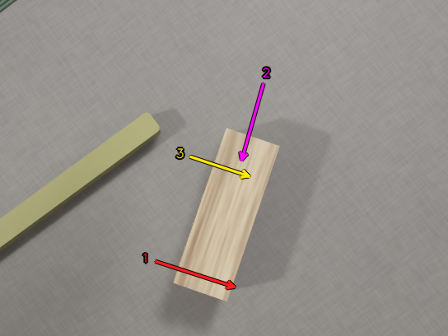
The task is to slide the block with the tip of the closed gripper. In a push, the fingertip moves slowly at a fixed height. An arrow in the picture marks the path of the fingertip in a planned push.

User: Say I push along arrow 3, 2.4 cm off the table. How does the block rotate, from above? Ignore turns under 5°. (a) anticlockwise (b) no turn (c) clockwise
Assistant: c
